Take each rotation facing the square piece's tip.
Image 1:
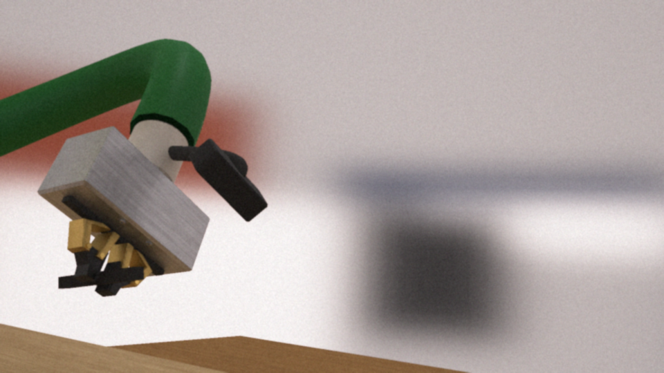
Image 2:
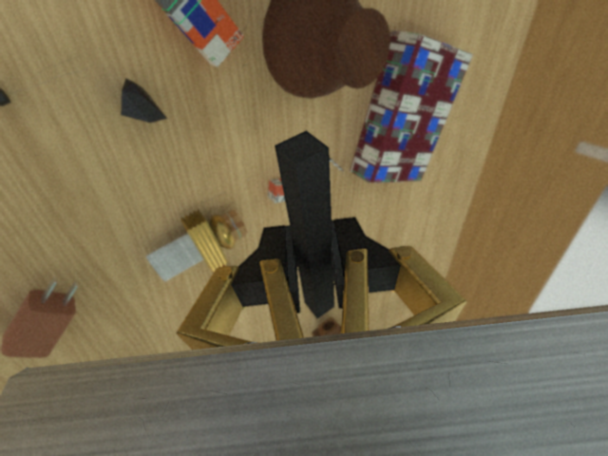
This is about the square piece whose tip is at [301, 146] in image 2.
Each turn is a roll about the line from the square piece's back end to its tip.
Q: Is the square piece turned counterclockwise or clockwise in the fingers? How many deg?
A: counterclockwise, 30°
